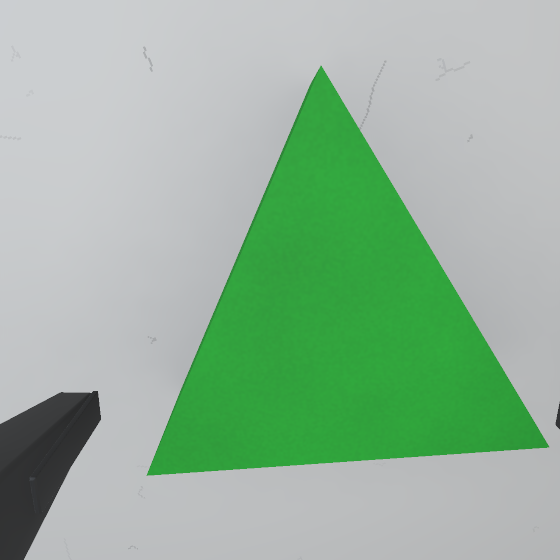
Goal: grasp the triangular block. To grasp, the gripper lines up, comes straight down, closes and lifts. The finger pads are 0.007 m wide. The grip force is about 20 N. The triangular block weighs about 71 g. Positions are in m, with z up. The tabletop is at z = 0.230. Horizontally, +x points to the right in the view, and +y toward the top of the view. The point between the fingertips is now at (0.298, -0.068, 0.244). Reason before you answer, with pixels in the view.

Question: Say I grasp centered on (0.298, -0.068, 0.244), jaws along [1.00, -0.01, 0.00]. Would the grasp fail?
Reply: Open fingertips: (100, 404) and (557, 410)
Their height above the table: 0.014 m
Way in: clear.
The fingers overlap it by 0.018 m from their tips.
Width at the pads: 0.073 m
Once gripped, the pads press on it about 10° from head-on.
Weight: about 71 g
Center of mass: (330, 317), 0.022 m horizontally from the middle of where it's gripped
The pads can hold that.
Answer: No
